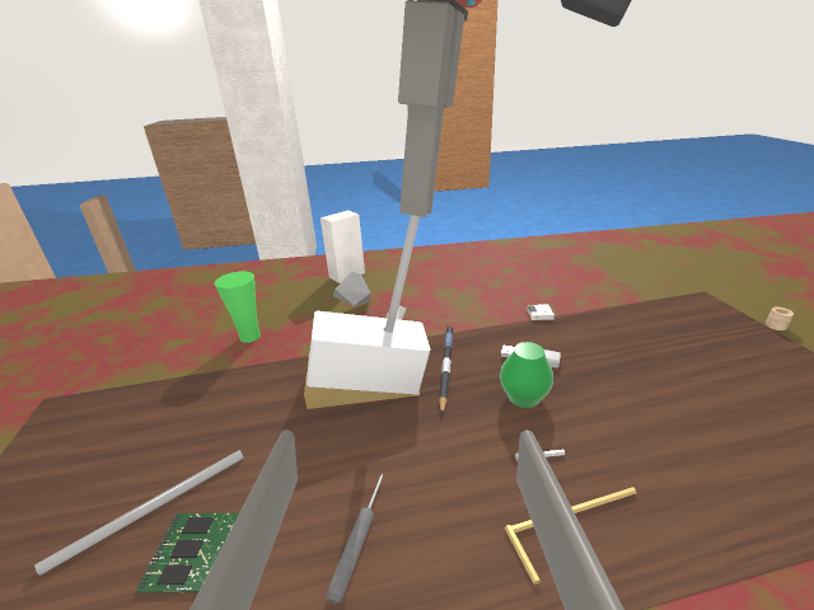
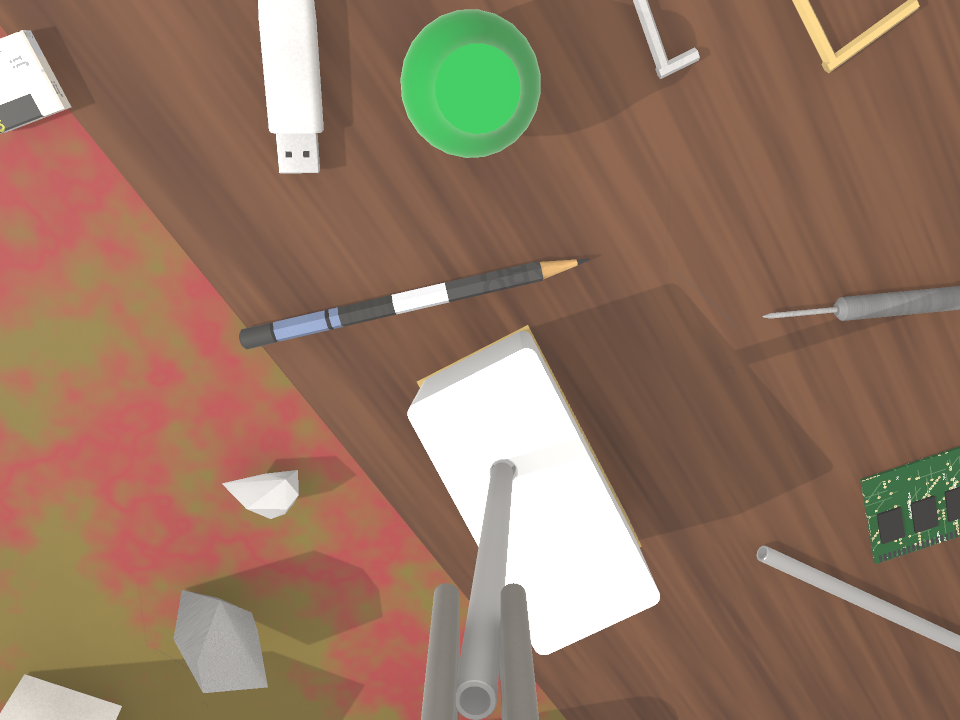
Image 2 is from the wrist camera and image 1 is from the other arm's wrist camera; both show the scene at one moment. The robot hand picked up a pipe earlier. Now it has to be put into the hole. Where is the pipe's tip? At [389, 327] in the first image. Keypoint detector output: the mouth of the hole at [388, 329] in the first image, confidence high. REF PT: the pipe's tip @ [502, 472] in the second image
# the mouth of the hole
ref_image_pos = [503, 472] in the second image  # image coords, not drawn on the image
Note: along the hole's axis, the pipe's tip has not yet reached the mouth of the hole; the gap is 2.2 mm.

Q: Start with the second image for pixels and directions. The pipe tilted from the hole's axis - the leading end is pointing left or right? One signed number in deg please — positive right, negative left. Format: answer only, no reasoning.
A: +2.0
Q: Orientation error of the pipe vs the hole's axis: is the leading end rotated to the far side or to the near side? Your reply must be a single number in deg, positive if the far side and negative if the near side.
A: +0.3
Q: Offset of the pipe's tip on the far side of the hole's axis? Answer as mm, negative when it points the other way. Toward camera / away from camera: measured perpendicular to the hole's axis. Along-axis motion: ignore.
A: -0.5
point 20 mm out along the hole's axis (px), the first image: [393, 308]
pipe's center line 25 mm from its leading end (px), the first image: [396, 299]
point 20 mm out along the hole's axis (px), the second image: [503, 494]
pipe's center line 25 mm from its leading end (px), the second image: [498, 500]
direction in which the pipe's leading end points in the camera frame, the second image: [0.06, -0.15, 0.99]
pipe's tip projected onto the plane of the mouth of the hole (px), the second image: [502, 470]
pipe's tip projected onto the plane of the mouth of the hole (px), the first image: [389, 329]
